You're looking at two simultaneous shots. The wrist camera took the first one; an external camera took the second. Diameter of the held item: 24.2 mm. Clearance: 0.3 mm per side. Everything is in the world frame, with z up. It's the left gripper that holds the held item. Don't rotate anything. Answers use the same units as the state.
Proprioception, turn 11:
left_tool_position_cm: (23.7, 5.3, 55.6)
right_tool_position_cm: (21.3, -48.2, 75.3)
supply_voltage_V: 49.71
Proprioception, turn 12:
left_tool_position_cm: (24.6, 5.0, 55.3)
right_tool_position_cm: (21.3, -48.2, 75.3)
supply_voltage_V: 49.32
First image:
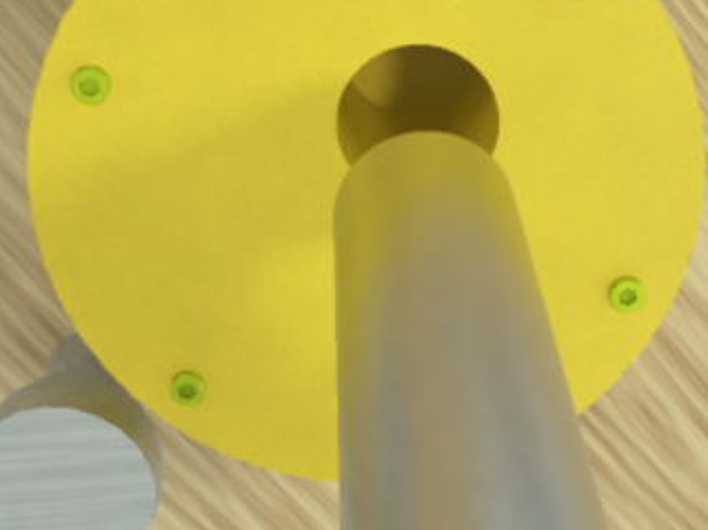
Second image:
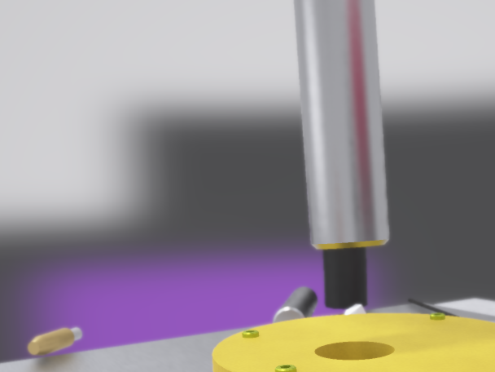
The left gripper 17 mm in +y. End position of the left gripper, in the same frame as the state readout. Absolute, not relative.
(24.6, 6.7, 55.3)
